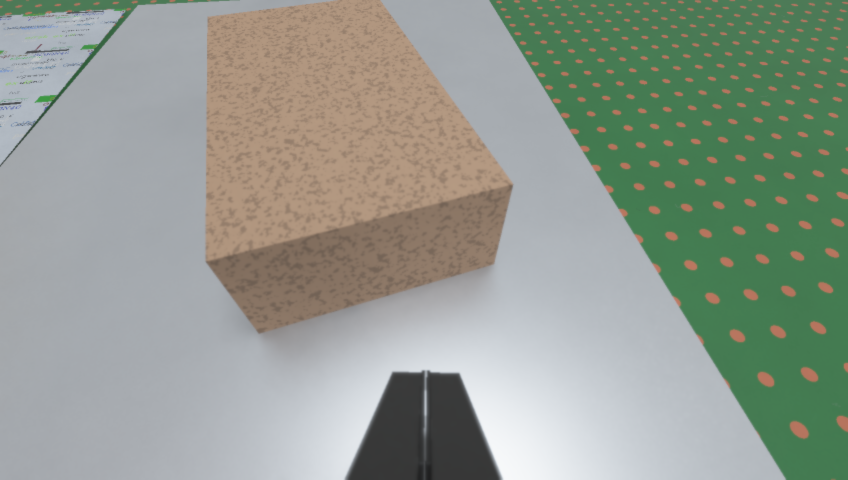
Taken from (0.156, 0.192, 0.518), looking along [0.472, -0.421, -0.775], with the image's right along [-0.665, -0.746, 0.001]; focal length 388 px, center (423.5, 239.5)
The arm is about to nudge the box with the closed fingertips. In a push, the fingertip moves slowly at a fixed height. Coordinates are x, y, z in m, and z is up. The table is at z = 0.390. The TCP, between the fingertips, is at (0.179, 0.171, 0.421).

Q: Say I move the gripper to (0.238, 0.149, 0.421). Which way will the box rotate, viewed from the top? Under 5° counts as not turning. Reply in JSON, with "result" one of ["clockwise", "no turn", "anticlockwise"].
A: {"result": "no turn"}
